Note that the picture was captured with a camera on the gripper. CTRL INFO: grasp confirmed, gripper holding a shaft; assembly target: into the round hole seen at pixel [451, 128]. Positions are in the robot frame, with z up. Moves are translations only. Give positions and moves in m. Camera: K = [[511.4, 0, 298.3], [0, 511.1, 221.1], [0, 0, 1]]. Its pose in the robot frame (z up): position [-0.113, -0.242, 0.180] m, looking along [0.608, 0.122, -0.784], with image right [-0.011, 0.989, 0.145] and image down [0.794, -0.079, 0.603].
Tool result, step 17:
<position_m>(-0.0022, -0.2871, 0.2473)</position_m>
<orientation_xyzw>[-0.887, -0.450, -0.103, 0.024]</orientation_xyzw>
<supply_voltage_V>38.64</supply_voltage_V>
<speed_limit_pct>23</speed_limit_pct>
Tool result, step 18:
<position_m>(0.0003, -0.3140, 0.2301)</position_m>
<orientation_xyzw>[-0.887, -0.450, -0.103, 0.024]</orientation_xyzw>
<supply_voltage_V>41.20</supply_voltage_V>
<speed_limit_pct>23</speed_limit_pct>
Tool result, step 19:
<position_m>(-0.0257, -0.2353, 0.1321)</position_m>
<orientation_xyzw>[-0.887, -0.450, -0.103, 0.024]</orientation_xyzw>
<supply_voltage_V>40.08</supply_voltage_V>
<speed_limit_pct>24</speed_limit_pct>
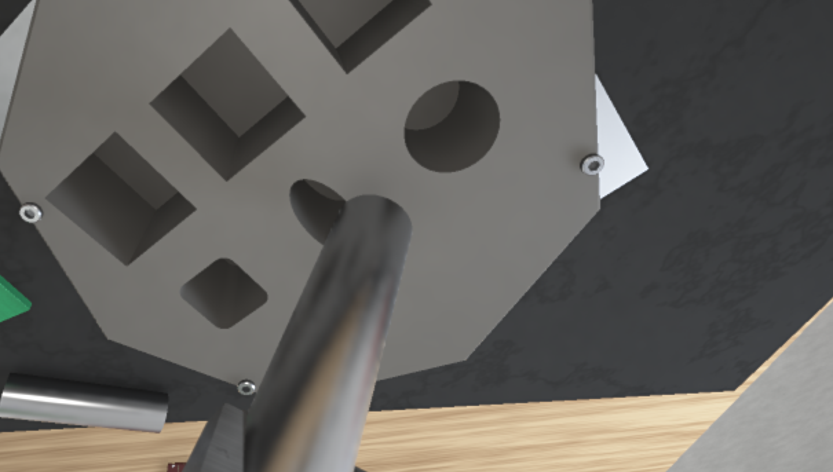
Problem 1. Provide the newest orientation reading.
[-0.887, -0.450, -0.103, 0.024]
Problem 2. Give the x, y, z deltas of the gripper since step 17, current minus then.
(-0.0235, 0.0518, -0.1152)
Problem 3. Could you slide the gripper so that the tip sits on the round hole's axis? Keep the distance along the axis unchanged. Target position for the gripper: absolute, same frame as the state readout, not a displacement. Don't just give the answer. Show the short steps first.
Now at (-0.0257, -0.2353, 0.1321)
Move by (-0.0245, 0.0212, -0.0011)
x: -0.0257 - 0.0245 = -0.0502
y: -0.2353 + 0.0212 = -0.2141
z: 0.1321 - 0.0011 = 0.1310
Answer: (-0.0502, -0.2141, 0.1310)
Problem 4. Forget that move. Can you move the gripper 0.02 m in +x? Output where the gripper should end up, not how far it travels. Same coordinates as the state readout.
(-0.0057, -0.2353, 0.1321)
